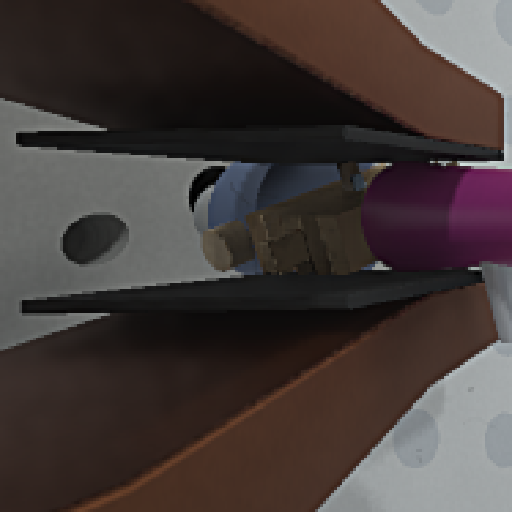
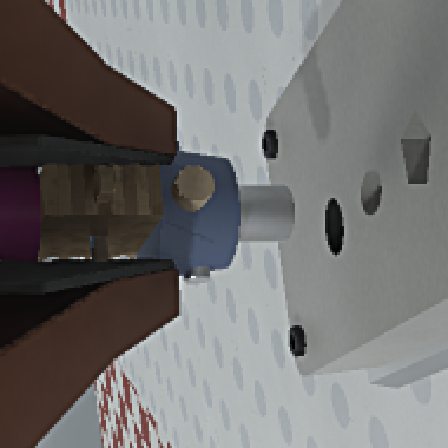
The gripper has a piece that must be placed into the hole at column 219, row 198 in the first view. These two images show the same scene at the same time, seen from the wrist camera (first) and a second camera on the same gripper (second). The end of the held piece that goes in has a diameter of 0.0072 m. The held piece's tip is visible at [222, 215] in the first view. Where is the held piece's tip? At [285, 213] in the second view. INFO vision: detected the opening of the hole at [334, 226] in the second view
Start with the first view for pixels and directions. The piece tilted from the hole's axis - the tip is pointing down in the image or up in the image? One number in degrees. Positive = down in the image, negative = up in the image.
-3.0

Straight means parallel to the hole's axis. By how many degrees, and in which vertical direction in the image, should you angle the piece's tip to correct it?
3.0° down

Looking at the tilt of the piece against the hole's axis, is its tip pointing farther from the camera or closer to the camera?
Farther

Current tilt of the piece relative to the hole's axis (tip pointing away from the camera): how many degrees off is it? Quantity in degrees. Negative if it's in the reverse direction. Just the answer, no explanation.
3.2

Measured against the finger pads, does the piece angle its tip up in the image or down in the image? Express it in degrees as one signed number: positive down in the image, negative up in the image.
-1.0

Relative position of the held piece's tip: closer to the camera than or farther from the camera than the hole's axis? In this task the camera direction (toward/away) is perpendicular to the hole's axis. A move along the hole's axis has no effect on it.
Closer

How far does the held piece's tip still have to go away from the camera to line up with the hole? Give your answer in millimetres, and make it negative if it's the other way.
5.8

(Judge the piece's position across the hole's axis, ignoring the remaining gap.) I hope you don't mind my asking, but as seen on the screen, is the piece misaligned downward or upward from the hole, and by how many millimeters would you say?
Downward, 1.9 mm

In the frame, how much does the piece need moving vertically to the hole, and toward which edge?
1.9 mm, toward the top edge
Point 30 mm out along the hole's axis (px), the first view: [402, 182]
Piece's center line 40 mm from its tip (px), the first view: [480, 217]
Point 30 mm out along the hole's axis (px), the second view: [105, 242]
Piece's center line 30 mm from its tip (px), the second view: [36, 213]
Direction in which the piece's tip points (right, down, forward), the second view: [0.88, 0.00, 0.48]
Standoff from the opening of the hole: 8.3 mm
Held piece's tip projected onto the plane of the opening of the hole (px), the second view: [347, 209]
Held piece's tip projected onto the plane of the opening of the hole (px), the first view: [175, 219]
